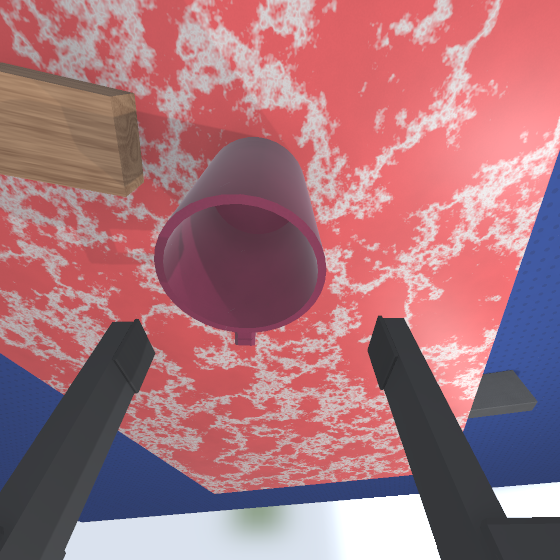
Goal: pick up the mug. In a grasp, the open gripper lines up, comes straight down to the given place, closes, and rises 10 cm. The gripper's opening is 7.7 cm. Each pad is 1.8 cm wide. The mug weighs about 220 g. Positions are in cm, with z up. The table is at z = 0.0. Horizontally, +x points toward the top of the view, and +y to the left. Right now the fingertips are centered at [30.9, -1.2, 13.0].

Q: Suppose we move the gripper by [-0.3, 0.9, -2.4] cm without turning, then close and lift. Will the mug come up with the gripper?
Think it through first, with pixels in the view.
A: Open fingertips: [151, 297] and [333, 295]
Their height above the table: 10.6 cm
Way in: clear.
Between the pads: nothing. They close 0.5 cm short of it.
Answer: No.
